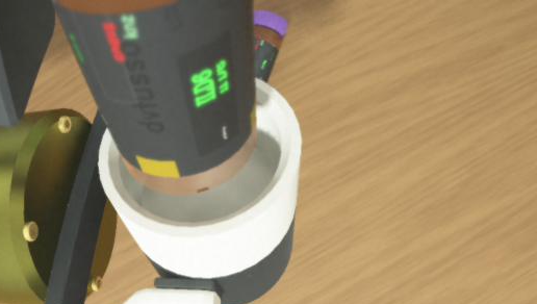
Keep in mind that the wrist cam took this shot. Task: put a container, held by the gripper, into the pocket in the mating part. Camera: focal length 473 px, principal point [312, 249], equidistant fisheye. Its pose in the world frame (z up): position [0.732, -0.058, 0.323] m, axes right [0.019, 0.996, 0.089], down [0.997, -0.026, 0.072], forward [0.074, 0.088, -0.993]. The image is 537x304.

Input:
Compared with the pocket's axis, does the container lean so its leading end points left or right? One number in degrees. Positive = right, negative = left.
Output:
0

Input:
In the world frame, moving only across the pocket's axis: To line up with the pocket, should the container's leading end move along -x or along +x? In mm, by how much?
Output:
2 mm -x

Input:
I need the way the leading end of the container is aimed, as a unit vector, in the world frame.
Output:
[0.44, 0.00, -0.90]

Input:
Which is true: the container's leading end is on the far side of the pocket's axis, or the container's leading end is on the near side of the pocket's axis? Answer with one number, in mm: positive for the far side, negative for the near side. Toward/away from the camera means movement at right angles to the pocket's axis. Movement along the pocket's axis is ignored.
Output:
-2

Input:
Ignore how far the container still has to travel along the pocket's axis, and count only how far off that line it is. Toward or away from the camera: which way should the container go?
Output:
Away from the camera

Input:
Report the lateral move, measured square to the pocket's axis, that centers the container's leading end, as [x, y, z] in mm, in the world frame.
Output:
[-1.8, 1.0, -0.9]

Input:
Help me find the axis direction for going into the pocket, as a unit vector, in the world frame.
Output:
[0.44, 0.00, -0.90]
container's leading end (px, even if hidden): [189, 139]
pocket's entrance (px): [197, 142]
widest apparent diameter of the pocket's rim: 167 px
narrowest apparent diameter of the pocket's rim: 135 px
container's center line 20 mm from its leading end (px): [173, 76]
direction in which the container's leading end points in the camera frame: [-0.07, 0.38, 0.92]
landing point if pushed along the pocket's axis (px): [192, 150]
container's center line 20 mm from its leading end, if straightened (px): [173, 76]
